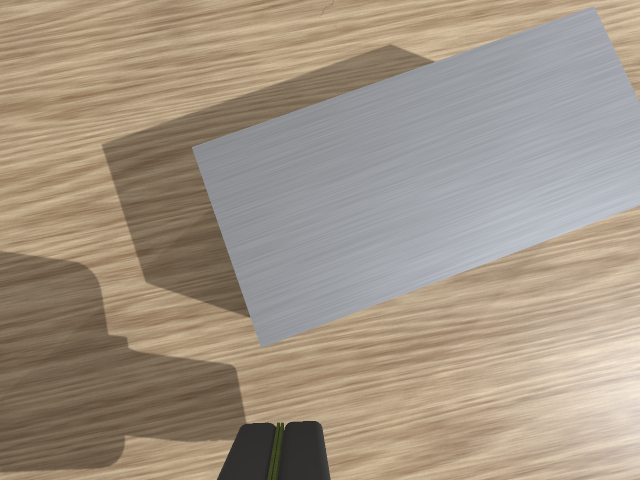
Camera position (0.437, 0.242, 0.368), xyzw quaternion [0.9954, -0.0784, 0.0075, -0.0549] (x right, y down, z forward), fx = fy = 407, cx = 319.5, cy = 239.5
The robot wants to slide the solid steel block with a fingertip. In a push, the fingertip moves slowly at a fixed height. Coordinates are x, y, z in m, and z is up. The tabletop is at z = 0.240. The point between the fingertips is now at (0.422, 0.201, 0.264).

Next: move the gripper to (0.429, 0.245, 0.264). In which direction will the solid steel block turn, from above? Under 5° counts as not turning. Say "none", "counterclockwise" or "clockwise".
clockwise
